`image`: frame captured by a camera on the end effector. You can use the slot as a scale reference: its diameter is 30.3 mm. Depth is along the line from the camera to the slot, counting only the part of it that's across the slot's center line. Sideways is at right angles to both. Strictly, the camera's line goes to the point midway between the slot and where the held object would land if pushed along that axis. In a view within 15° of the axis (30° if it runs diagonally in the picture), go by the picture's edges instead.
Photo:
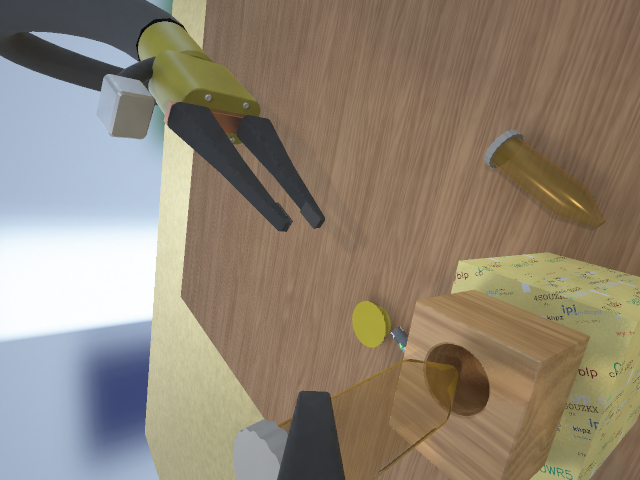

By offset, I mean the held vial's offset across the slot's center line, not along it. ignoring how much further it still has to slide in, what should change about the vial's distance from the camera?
make it farther
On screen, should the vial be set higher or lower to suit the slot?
lower
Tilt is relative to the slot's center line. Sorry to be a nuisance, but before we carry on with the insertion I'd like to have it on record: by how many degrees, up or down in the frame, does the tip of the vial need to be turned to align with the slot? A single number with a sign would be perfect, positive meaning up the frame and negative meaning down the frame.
-5.6°
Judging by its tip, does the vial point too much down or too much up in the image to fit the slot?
up
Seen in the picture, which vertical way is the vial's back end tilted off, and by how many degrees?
Down, 5.6°
